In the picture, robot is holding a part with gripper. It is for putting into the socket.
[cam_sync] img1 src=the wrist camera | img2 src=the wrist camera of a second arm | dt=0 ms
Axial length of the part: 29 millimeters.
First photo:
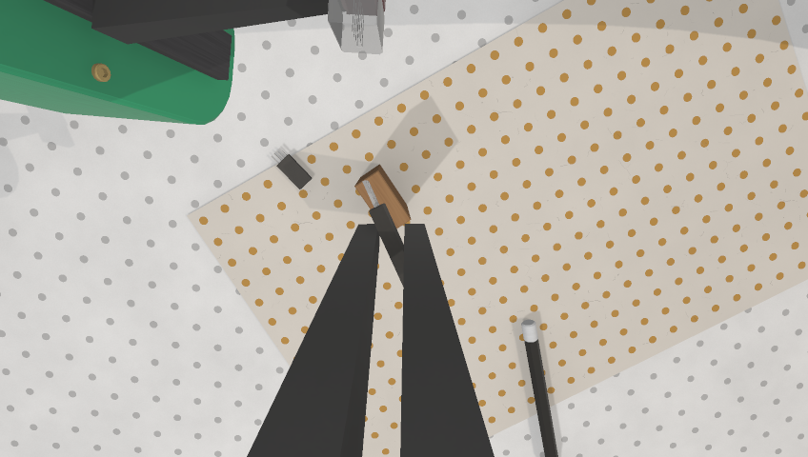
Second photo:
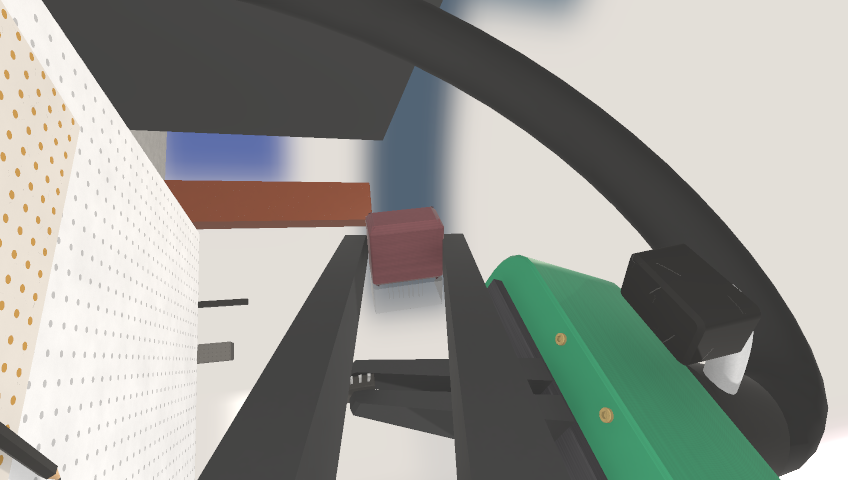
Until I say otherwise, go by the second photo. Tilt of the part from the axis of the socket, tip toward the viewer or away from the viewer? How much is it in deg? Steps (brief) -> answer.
Tip at (355,376)
10 mm back along its center line: (356,384)
If it were straight, that would be at (358,399)
The difference has a component of 12.7 px away from the viewer
At about 2.71 px/mm, that's 12.7 / 2.71 = 4.7 mm
Its back end leans asin(4.7 / 10) = 28° that way, so its tip points toward the viewer
Final answer: 28° toward
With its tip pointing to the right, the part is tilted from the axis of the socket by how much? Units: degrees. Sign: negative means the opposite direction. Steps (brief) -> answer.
Tip at (355,376)
10 mm back along its center line: (356,384)
If it were straight, that would be at (358,399)
The difference has a component of 2.0 px to the left
At about 3.36 px/mm, that's 2.0 / 3.36 = 0.6 mm
Its back end leans asin(0.6 / 10) = 3° that way, so its tip points to the right
Final answer: +3
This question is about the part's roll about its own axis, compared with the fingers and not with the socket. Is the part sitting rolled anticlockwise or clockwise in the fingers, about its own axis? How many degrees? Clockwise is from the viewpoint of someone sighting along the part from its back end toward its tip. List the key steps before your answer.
Across its tip, its midline runs from (340,379) to (370,374)
Square in the fingers, that would run from (340,379) to (370,374)
So it's rolled about 0°
Final answer: 0°
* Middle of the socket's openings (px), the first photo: (357,39)
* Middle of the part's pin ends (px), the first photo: (365,181)
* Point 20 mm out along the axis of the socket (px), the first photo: (351,139)
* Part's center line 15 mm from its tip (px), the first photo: (390,236)
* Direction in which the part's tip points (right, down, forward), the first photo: [-0.41, -0.91, -0.08]
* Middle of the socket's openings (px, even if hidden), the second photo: (406,298)
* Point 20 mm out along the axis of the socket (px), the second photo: (407,353)
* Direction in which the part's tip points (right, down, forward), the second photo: [0.12, -0.50, -0.86]
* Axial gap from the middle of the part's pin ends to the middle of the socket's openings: 27.9 mm
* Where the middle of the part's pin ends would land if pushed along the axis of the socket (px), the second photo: (346,301)
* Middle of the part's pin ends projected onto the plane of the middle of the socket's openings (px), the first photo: (372,63)
